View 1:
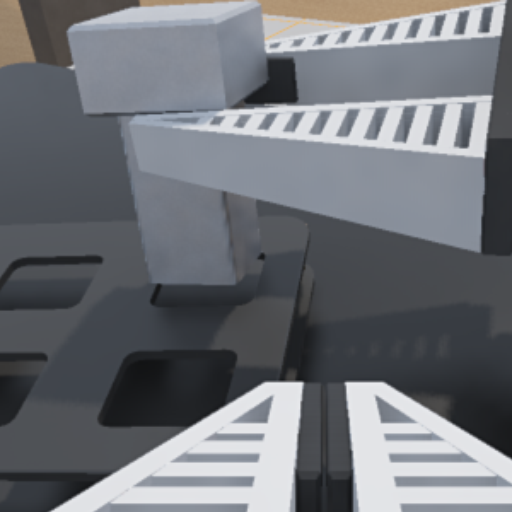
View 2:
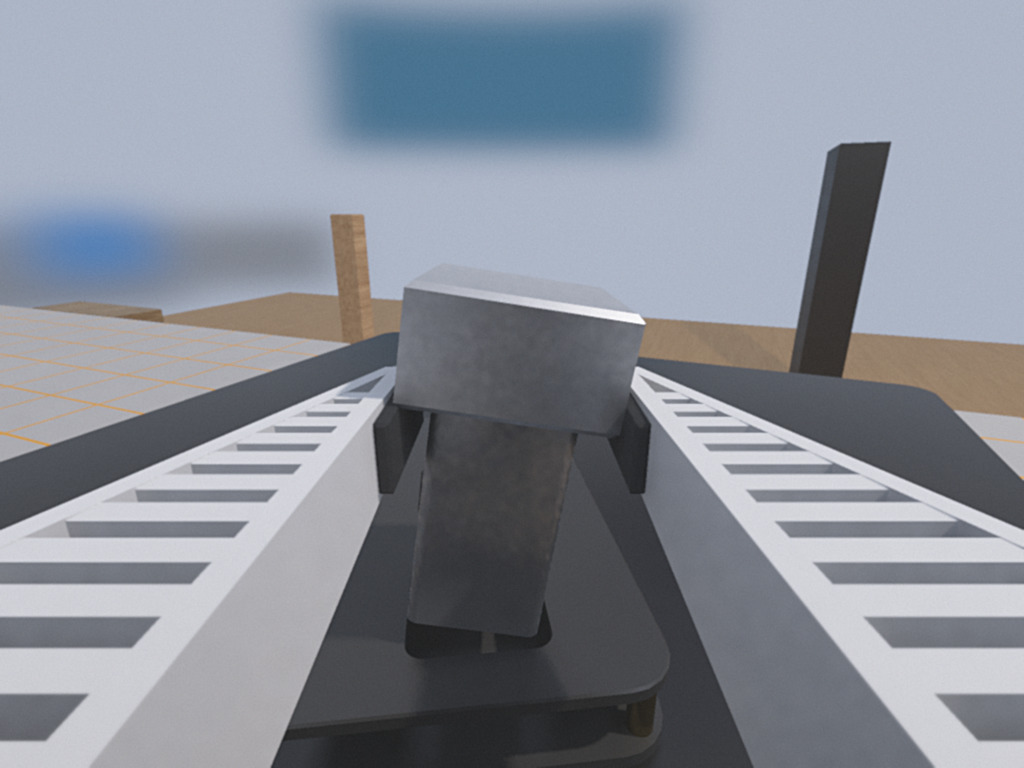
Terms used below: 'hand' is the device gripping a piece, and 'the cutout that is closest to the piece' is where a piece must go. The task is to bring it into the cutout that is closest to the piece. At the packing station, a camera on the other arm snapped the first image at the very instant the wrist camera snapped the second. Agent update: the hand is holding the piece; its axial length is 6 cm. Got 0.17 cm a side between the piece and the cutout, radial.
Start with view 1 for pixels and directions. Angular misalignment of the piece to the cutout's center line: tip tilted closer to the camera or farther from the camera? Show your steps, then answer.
If it were straight, the piece would be seen about 61° from end-on
It's seen about 69° from end-on
Its rear end leans 69 - 61 = 8° farther from the camera, so its tip points closer to the camera
Answer: Closer

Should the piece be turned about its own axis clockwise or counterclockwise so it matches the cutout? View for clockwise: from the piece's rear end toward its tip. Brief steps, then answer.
Across its tip, its midline runs from (164, 265) to (250, 266)
Matched to the cutout, that would run from (162, 267) to (251, 264)
So it's rolled about 7° clockwise
Answer: Counterclockwise

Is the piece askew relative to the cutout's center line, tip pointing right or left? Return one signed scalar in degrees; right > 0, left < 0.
-2
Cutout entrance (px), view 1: (209, 277)
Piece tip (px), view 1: (207, 266)
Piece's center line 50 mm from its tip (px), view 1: (175, 59)
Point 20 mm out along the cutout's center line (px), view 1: (195, 207)
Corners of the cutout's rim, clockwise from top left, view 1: (170, 253), (267, 250), (252, 305), (146, 307)
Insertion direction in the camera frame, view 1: [0.08, 0.76, 0.64]
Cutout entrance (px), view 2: (476, 599)
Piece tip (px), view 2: (476, 585)
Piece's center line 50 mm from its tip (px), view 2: (515, 342)
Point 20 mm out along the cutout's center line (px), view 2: (474, 513)
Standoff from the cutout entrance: 3.4 mm
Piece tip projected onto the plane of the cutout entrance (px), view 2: (476, 599)
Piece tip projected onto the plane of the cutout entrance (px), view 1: (209, 277)
